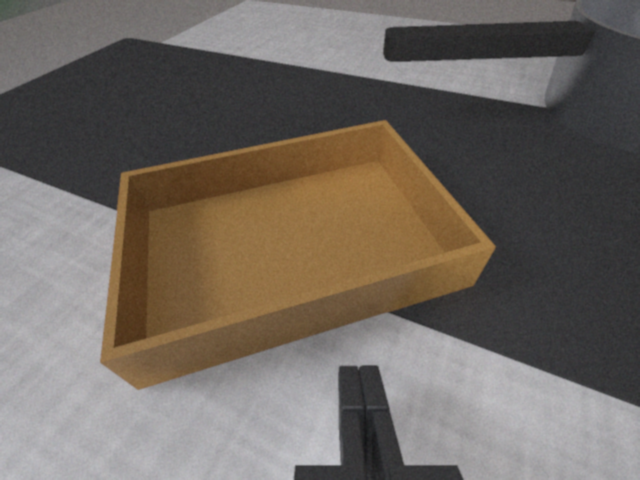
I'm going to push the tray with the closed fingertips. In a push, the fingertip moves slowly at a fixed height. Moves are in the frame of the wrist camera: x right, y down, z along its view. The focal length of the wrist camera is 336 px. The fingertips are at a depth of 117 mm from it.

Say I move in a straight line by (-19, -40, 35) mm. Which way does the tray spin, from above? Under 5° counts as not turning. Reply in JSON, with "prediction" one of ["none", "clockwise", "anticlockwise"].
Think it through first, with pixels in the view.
The push goes from (358, 398) to (308, 273).
In the view, it goes mostly up.
The center of mass is at (289, 233). Projected to the push's height, it's at (288, 227).
The push's line passes through the center of mass.
Pushing up, through the center of mass, slides it with almost no turn.
Answer: {"prediction": "none"}

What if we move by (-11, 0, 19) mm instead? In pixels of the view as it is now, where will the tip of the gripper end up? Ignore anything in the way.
(326, 376)

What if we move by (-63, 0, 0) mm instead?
(178, 398)

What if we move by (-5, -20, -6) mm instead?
(346, 345)
